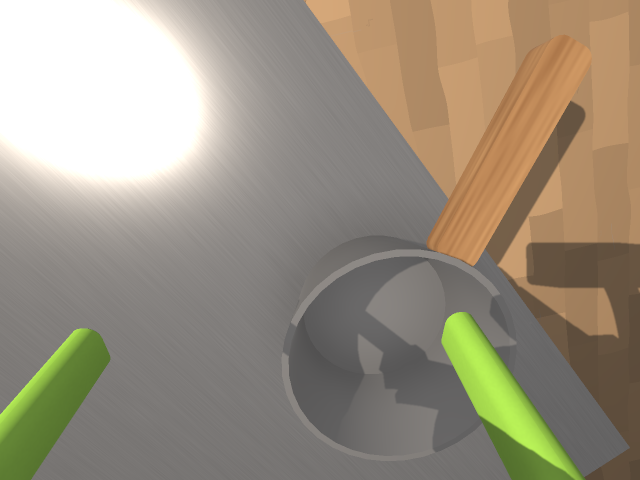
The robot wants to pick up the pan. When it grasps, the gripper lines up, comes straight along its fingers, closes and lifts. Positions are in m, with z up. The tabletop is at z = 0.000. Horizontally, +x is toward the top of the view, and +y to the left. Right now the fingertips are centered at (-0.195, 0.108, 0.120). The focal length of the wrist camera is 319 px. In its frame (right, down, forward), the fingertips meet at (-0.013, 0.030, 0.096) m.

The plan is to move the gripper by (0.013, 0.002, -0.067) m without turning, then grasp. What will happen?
A finger hits the pan on the way in.

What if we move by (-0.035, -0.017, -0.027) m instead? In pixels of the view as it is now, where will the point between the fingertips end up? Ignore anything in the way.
(328, 380)

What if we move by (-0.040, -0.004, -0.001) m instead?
(292, 444)

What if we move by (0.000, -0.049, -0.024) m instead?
(411, 301)

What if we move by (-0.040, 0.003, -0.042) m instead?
(281, 369)
